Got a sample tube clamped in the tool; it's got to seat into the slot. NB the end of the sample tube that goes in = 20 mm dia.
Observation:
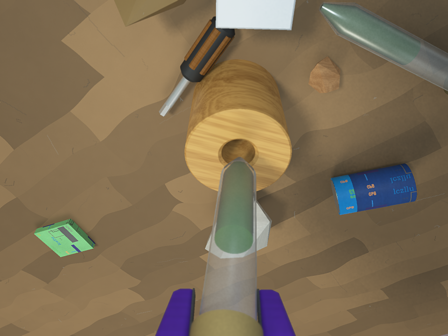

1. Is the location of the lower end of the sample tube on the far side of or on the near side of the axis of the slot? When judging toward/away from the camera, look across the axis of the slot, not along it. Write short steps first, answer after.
Tip at (239, 160), slot at (238, 155)
Gap along the axis ≈ 3.2 mm
Pushed straight in, it lands at (239, 157)
Its miss has a component of 2.0 px to the far side
Scale that way ≈ 1.3 px/mm
Offset = 2.0 / 1.3 = 1.5 mm
Final answer: Far side

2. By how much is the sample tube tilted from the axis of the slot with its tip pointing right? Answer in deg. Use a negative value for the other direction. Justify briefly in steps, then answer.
Tip at (239, 160)
50 mm back along its center line: (235, 212)
If it were straight, that would be at (242, 223)
The difference has a component of 6.0 px left
At about 2.05 px/mm, that's 6.0 / 2.05 = 2.9 mm
Its tail end leans asin(2.9 / 50) = 3° that way, so its tip points right
Final answer: +3

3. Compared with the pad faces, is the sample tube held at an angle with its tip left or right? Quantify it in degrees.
Right, 4 deg

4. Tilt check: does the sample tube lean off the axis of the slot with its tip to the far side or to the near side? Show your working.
Tip at (239, 160)
50 mm back along its center line: (235, 212)
If it were straight, that would be at (242, 223)
The difference has a component of 10.2 px to the near side
At about 1.38 px/mm, that's 10.2 / 1.38 = 7.4 mm
Its tail end leans asin(7.4 / 50) = 9° that way, so its tip points to the far side
Final answer: Far side

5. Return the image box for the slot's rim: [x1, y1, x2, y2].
[221, 141, 255, 168]

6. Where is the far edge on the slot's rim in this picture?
(238, 168)

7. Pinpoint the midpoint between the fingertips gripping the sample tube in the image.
(225, 292)

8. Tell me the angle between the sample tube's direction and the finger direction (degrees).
9 deg
